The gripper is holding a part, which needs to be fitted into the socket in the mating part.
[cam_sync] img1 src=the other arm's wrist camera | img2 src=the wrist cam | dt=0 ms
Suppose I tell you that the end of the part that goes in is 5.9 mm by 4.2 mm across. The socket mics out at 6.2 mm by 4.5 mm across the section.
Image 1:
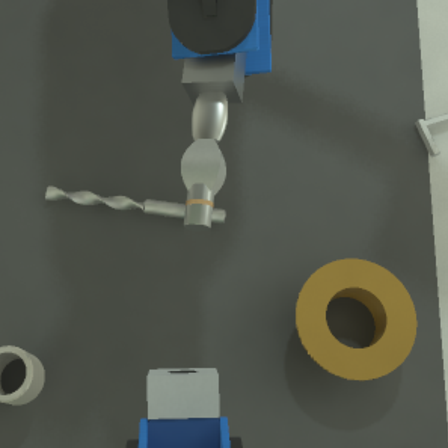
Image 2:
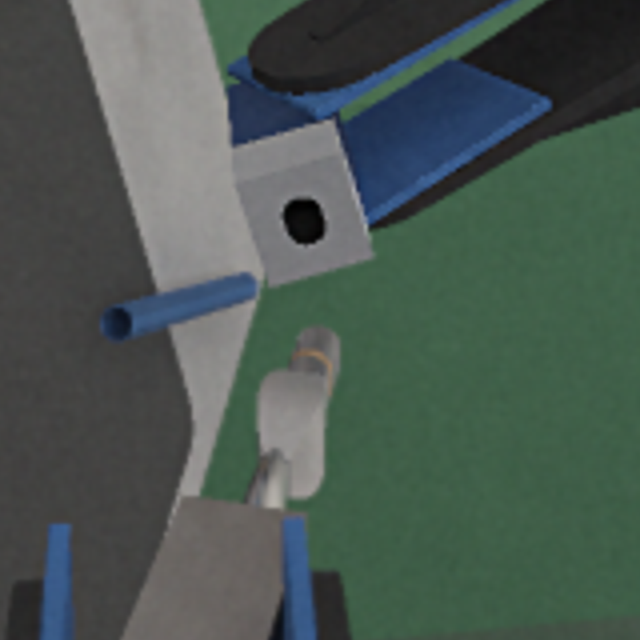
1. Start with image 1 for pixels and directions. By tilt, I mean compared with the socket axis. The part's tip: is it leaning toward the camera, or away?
toward

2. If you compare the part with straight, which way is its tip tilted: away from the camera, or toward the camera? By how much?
Toward the camera, 14 degrees

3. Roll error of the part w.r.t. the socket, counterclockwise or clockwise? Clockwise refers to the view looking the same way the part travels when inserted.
clockwise

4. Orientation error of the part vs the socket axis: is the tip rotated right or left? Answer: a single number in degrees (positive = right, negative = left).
-8

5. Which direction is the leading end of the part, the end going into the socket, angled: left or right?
left

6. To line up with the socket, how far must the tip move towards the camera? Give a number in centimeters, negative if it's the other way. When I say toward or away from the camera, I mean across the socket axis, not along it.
-0.02
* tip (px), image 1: x=196, y=227
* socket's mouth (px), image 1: x=182, y=371
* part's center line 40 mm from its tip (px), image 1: x=215, y=66
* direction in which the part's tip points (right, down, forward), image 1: [-0.11, 0.90, -0.41]
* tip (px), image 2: x=319, y=351
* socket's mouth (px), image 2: x=304, y=221
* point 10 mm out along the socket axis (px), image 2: x=311, y=271
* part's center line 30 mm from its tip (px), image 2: x=251, y=546
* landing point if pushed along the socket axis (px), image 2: x=297, y=194
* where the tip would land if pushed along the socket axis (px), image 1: x=200, y=371
